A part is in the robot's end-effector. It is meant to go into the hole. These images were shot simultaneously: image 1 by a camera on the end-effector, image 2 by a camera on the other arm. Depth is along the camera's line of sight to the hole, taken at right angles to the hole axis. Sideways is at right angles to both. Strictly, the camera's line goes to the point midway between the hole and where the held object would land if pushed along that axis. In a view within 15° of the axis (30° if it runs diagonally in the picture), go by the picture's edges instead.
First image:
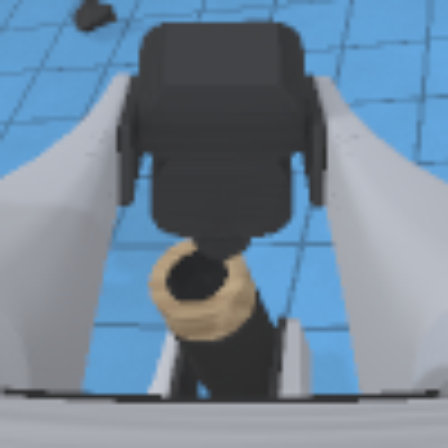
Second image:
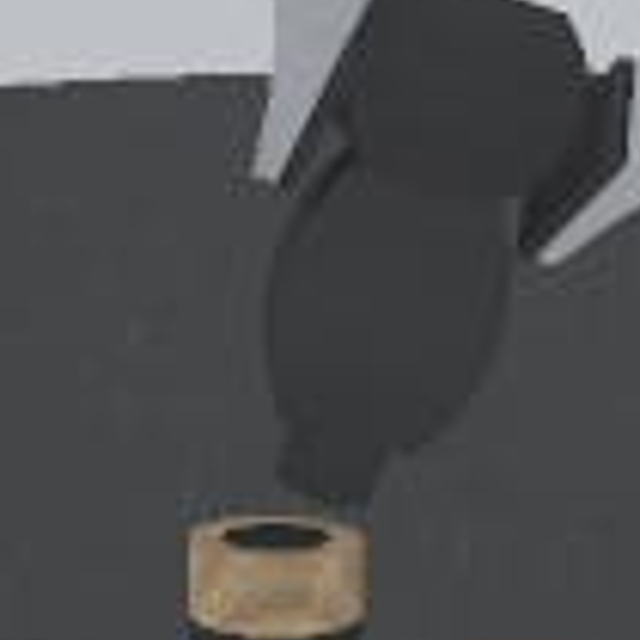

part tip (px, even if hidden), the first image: [221, 233]
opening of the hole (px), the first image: [196, 276]
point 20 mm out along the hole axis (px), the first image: [163, 209]
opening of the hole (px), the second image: [276, 536]
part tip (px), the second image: [322, 485]
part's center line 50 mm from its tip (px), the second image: [470, 26]
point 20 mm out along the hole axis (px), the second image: [277, 340]
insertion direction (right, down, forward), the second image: [-0.01, 0.97, 0.24]
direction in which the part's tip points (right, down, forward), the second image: [-0.28, 0.88, 0.38]
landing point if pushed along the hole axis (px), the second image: [322, 522]
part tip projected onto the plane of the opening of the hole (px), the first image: [227, 246]

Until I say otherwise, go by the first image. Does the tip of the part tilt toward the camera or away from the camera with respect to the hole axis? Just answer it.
away

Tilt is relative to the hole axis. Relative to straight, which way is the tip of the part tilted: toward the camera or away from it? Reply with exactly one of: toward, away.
away

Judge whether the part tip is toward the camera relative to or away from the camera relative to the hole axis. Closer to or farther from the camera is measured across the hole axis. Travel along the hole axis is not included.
away

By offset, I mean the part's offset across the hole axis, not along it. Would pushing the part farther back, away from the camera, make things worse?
Yes

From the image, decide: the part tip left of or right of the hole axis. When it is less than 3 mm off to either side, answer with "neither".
right

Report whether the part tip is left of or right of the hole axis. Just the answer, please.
right

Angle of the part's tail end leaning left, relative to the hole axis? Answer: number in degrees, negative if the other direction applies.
-10

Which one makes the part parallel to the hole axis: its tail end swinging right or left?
left
